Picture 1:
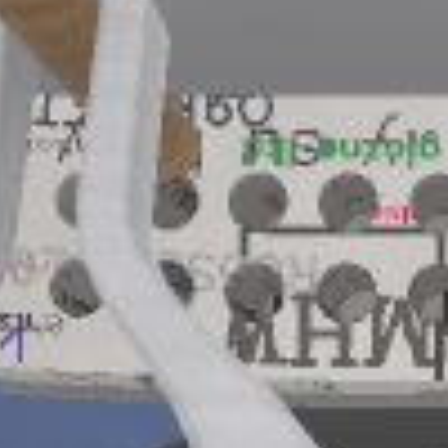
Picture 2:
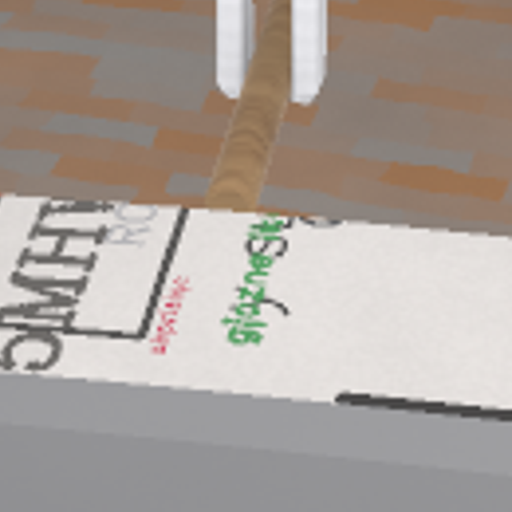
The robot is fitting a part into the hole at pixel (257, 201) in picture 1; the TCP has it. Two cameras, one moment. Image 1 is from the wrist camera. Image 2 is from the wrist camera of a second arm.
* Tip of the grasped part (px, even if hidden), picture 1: [170, 150]
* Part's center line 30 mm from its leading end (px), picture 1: [79, 42]
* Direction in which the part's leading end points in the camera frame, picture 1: [0.01, 0.34, 0.94]
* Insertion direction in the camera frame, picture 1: [0.00, 0.29, 0.96]
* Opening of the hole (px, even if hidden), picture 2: [223, 350]
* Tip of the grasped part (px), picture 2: [229, 206]
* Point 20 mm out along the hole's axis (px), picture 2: [255, 239]
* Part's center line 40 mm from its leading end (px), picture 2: [280, 43]
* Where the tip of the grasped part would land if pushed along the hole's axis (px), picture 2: [185, 347]
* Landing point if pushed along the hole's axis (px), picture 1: [221, 201]

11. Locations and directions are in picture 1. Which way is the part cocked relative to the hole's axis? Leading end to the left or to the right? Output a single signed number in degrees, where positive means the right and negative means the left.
1

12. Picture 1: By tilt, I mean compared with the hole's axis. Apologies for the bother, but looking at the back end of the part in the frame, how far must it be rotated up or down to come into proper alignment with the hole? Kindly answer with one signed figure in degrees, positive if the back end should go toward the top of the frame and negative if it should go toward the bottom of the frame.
-3°

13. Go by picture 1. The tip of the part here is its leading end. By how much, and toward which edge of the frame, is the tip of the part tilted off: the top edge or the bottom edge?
3° toward the bottom edge
